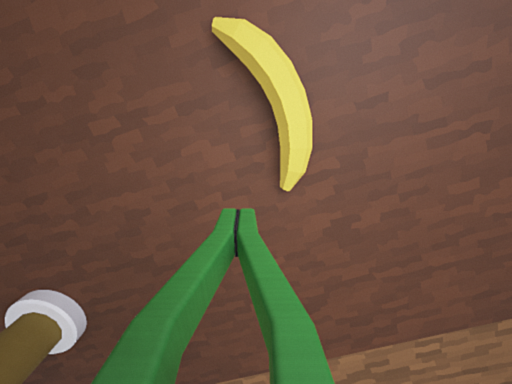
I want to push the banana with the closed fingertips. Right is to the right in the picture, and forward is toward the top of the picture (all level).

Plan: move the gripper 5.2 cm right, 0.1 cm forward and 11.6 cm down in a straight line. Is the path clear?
No
